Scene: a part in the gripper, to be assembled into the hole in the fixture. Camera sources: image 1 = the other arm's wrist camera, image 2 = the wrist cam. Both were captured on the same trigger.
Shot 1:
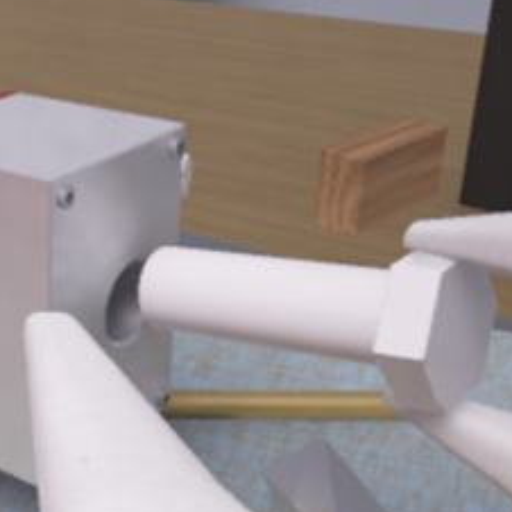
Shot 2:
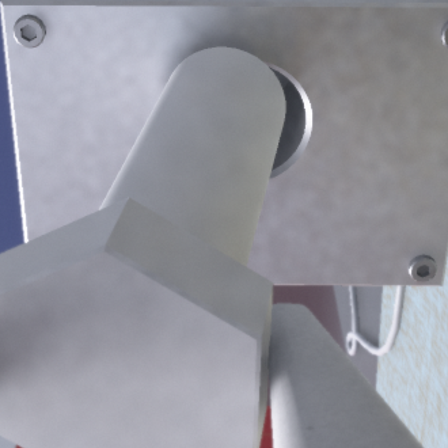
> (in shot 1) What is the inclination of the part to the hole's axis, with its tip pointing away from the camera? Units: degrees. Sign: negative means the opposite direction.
7
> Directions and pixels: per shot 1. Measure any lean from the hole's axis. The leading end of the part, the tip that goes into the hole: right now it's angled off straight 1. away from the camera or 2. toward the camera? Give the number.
1
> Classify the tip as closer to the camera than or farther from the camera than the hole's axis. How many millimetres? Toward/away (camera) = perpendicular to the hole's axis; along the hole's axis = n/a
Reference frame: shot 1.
4 mm farther
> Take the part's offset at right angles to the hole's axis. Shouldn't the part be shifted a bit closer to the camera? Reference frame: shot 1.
Yes
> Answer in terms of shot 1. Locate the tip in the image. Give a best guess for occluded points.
(164, 287)
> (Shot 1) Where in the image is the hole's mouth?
(131, 302)
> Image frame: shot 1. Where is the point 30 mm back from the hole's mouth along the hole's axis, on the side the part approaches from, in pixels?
(223, 331)
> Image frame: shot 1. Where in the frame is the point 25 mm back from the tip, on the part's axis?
(239, 298)
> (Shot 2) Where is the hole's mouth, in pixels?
(245, 123)
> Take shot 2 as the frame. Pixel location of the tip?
(224, 106)
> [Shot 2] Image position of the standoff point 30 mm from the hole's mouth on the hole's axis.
(250, 188)
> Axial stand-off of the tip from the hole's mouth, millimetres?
7 mm
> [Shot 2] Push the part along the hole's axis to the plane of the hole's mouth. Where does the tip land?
(224, 93)
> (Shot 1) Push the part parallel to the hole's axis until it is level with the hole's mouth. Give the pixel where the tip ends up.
(144, 281)
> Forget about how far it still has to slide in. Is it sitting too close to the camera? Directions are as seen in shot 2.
Yes
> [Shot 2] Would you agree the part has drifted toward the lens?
Yes
